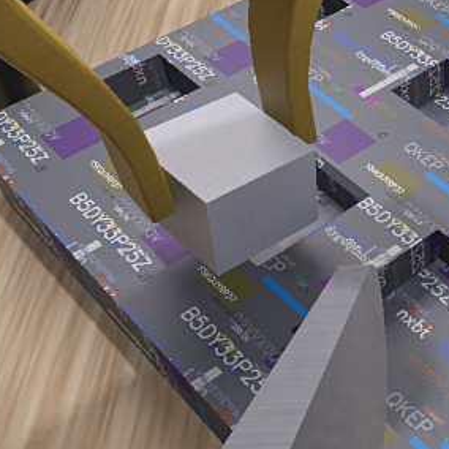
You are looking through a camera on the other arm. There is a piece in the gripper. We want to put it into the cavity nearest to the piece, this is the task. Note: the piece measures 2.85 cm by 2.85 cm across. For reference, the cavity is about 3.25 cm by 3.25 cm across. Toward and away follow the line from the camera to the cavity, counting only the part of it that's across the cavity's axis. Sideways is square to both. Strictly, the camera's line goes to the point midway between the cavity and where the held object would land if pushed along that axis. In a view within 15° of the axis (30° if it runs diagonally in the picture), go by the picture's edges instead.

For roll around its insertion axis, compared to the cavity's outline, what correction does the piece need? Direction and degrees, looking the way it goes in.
Clockwise 3°

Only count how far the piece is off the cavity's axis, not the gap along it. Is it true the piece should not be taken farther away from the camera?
No

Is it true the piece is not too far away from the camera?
Yes

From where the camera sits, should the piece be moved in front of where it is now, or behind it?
behind

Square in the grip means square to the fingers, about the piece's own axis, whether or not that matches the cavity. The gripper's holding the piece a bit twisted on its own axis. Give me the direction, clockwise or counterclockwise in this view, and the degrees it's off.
Counterclockwise, 6°

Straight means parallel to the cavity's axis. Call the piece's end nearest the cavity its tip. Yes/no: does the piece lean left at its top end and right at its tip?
no

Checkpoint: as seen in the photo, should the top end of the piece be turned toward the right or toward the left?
left

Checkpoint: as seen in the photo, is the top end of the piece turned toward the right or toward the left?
right

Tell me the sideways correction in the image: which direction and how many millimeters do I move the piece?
Right, 10.5 mm

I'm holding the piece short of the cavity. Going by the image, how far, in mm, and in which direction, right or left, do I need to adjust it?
10.5 mm, right

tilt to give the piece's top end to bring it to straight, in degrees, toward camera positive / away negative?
+2°

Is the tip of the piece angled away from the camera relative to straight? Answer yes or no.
no
